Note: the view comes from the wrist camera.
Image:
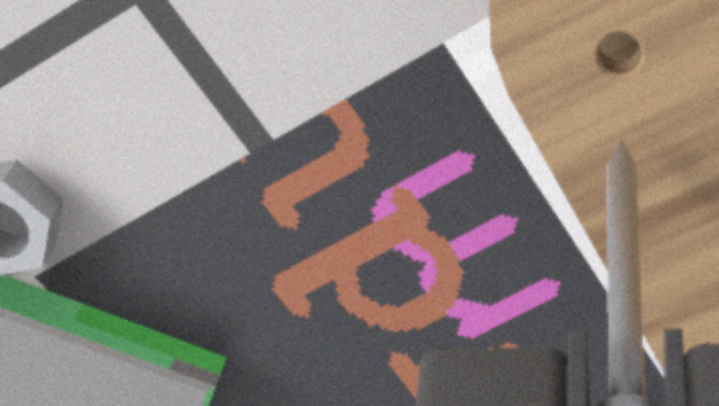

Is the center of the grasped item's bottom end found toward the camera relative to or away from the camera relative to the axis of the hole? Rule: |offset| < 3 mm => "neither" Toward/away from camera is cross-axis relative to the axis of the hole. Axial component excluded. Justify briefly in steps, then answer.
Leading end at (620, 141), hole at (620, 55)
Gap along the axis ≈ 2.7 mm
Pushed straight in, it lands at (620, 128)
Its miss has a component of 73.3 px away from the camera
Scale that way ≈ 10.96 px/mm
Offset = 73.3 / 10.96 = 6.7 mm
Answer: away

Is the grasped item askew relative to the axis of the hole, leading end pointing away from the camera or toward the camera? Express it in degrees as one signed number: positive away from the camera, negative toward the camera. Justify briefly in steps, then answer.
Leading end at (620, 141)
30 mm back along its center line: (626, 383)
If it were straight, that would be at (626, 318)
The difference has a component of 70.1 px away from the camera
At about 11.78 px/mm, that's 70.1 / 11.78 = 6.0 mm
Its rear end leans asin(6.0 / 30) = 12° that way, so its leading end points toward the camera
Answer: -12
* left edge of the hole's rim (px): (598, 55)
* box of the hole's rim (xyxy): [598, 34, 641, 75]
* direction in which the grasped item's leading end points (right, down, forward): [-0.03, -0.74, 0.67]
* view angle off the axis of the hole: 21 degrees
